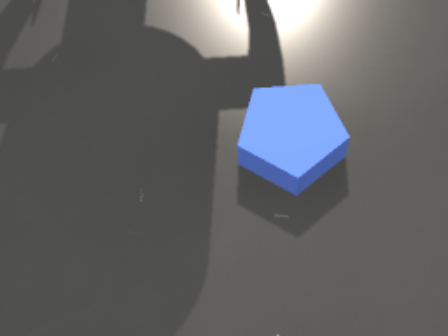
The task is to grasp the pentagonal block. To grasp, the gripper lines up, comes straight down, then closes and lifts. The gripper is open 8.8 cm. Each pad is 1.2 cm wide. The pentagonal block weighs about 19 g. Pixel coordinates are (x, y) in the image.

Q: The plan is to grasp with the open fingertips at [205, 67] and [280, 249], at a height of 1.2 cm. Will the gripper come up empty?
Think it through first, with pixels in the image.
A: Way in: clear.
The fingers overlap it by 0.5 cm from their tips.
They only catch its edge, so the first finger pushes it aside.
Answer: Yes.
